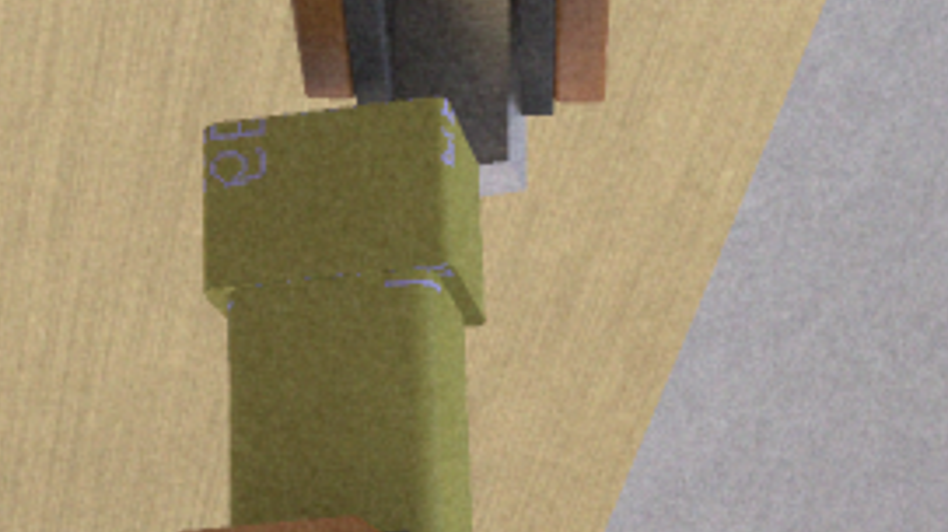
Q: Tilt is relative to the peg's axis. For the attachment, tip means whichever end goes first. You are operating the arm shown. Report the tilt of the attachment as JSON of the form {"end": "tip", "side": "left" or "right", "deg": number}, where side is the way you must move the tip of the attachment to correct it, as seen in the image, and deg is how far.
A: {"end": "tip", "side": "right", "deg": 3}
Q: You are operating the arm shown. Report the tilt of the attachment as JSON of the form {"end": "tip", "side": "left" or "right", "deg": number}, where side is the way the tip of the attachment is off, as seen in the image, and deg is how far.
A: {"end": "tip", "side": "left", "deg": 3}
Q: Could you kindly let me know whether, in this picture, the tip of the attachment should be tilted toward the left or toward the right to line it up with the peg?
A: The tip should be tilted toward the right.
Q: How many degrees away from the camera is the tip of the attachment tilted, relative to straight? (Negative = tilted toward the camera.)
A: -5°
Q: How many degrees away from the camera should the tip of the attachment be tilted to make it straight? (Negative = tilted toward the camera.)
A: 5°
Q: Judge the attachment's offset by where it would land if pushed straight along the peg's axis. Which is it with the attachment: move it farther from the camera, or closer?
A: Move it farther from the camera, 6.6 mm.
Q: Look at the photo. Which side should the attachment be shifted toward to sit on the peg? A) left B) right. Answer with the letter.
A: B
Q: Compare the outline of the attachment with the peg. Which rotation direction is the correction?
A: Counterclockwise
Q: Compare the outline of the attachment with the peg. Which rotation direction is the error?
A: Clockwise
